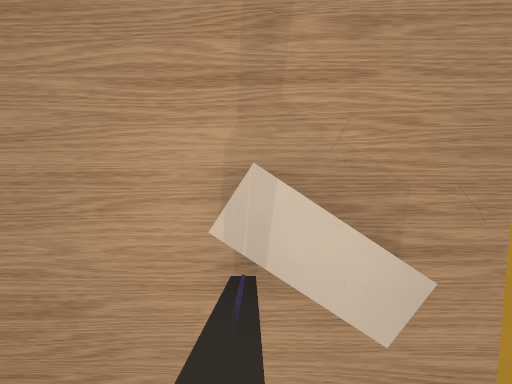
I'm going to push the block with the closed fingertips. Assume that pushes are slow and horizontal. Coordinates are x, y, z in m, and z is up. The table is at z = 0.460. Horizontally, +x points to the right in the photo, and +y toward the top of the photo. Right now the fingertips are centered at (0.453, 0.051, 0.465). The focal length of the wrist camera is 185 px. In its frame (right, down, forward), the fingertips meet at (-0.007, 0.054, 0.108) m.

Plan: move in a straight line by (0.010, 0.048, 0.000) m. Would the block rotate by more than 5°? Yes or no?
Yes

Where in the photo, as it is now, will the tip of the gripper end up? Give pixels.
(261, 203)

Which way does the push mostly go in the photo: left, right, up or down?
up

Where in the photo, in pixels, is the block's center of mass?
(314, 247)
